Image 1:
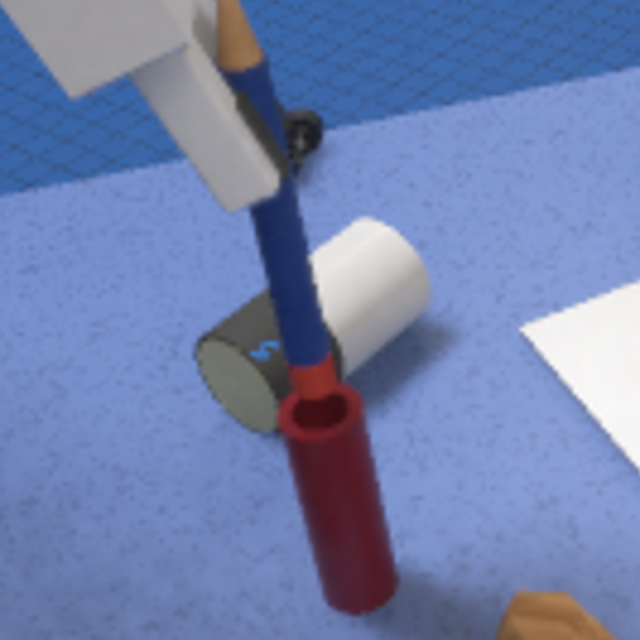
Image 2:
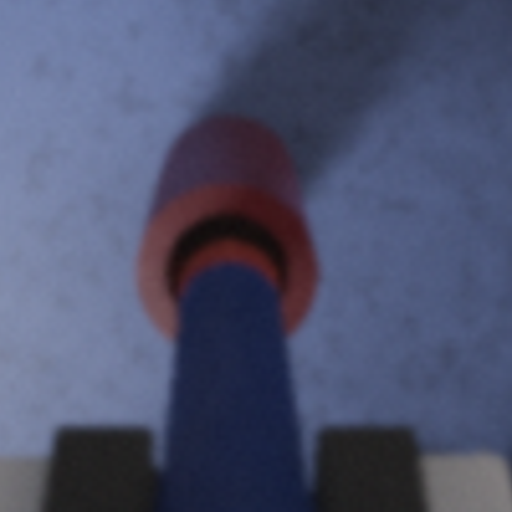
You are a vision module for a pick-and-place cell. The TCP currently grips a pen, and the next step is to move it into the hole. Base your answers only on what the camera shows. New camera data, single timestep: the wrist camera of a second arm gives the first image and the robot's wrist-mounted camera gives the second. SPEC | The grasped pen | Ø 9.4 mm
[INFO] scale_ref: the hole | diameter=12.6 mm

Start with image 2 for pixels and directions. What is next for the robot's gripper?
It's lined up and straight, so slide it straight in.

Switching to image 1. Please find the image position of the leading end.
(315, 387)

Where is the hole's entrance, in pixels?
(320, 410)

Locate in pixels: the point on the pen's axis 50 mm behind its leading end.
(270, 190)

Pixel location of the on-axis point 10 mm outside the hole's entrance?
(312, 375)

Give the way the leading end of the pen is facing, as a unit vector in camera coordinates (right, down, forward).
[0.08, 0.77, 0.63]

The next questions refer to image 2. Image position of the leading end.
(229, 286)

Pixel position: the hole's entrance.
(227, 273)

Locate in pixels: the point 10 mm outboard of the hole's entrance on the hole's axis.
(227, 296)

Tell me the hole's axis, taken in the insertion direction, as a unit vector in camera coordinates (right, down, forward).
[0.00, 0.04, 1.00]

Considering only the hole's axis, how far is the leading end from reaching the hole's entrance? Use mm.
7 mm

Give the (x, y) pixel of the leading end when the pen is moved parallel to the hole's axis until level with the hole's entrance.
(229, 271)

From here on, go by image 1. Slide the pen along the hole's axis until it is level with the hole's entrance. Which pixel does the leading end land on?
(321, 411)

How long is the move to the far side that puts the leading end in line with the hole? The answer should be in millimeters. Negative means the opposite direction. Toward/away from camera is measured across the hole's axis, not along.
0
